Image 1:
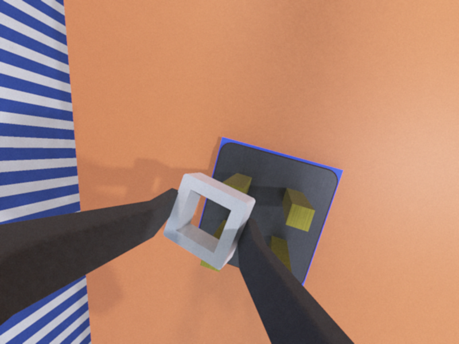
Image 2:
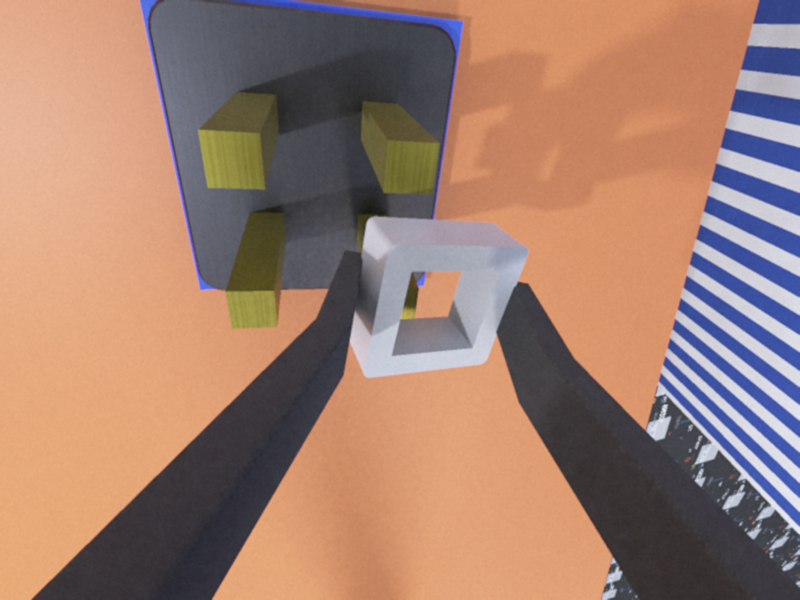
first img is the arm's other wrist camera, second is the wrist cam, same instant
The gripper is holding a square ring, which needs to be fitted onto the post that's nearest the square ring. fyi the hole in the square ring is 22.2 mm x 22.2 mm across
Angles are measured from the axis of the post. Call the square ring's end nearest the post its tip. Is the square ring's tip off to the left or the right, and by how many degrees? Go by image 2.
The left, 9.9°

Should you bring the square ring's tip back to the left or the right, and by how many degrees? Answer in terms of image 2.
The right, 9.9°

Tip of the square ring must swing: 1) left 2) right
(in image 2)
2

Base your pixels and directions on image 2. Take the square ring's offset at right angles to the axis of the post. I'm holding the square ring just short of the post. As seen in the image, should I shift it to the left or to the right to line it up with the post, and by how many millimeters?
To the left, 8.2 mm

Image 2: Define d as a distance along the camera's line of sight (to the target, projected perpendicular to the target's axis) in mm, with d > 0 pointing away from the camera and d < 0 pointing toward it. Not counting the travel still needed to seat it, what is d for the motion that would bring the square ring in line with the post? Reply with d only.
8.3

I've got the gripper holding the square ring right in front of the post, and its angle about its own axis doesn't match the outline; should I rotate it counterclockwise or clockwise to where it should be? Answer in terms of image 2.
Rotate it 6.3° counterclockwise.

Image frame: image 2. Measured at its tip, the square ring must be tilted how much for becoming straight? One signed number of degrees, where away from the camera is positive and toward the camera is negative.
+4.0°

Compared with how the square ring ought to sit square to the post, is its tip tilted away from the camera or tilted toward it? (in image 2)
Toward it

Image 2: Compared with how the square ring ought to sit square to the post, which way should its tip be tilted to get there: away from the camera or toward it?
Away from the camera
